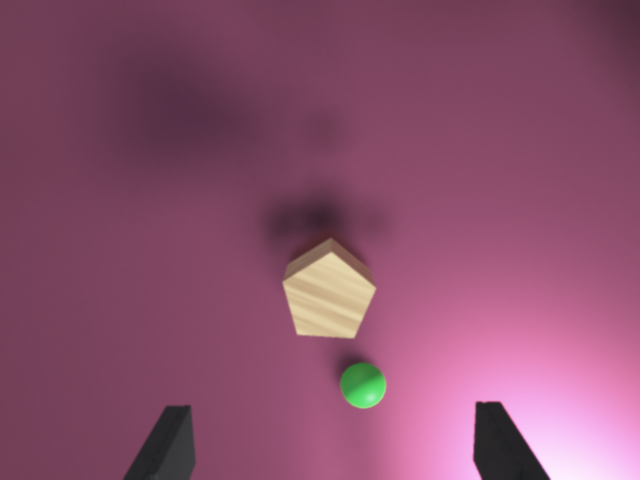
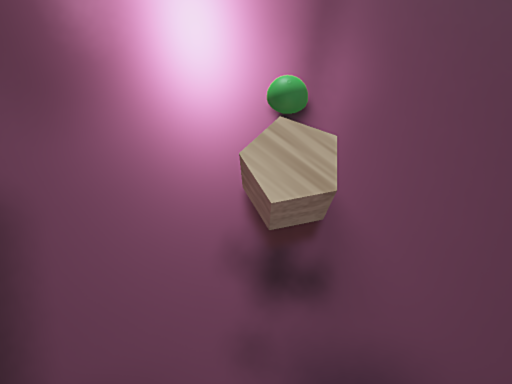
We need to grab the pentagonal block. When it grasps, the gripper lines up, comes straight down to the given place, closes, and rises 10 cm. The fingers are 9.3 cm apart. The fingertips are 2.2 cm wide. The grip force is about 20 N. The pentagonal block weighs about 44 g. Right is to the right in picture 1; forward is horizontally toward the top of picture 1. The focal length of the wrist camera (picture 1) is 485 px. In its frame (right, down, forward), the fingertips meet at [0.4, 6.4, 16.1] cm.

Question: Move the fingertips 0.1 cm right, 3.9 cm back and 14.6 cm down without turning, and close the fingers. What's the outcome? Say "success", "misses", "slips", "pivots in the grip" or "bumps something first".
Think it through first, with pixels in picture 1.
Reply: Open fingertips: [258, 352] and [403, 349]
Their height above the table: 1.6 cm
Way in: clear.
Between the pads: nothing. They close 0.7 cm to the side of it.
Answer: misses

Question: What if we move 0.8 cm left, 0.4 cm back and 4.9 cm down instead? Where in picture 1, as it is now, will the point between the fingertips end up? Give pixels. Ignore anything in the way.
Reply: [313, 372]

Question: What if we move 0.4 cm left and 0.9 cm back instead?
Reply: [321, 457]
